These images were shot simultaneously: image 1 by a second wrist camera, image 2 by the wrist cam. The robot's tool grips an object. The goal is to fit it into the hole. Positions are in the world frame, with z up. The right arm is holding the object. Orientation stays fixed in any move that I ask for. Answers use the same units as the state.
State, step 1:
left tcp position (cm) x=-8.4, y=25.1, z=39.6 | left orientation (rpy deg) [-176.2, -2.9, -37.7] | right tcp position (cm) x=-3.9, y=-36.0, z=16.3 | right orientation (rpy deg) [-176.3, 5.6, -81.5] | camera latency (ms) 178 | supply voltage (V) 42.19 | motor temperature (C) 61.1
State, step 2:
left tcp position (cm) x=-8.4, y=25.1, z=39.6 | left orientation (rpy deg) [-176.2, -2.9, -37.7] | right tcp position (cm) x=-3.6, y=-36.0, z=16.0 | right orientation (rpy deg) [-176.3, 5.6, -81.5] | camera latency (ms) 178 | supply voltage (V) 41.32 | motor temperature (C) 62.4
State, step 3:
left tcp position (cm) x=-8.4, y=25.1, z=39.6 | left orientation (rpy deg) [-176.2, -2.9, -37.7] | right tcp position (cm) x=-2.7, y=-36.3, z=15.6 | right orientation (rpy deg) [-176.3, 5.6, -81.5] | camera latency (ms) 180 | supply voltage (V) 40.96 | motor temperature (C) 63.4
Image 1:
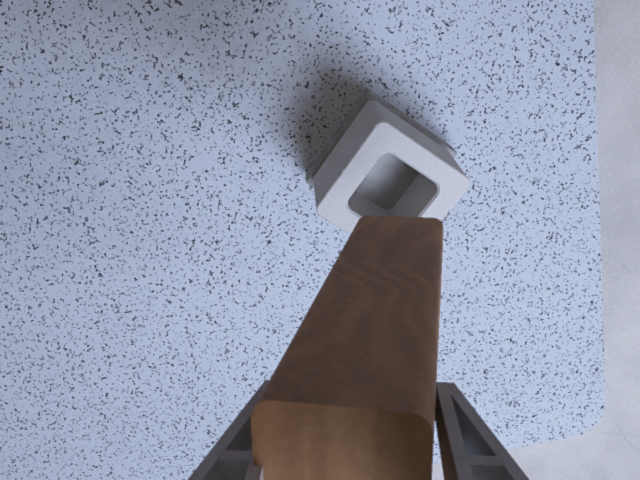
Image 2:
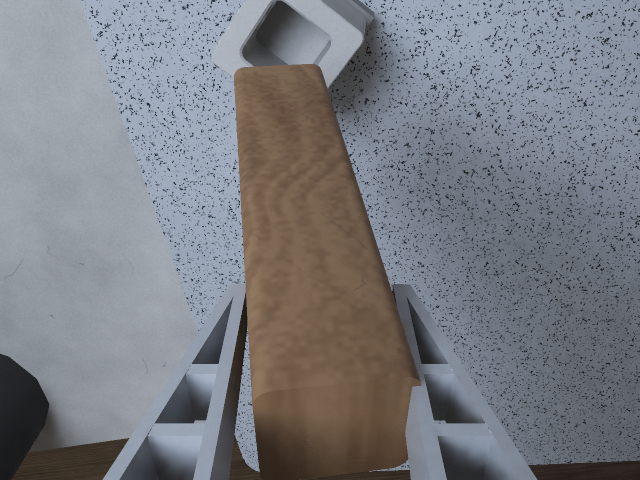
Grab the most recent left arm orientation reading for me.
[-176.2, -2.9, -37.7]
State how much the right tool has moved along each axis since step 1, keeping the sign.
x=1.2, y=-0.3, z=-0.7
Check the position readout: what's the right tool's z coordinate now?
15.6
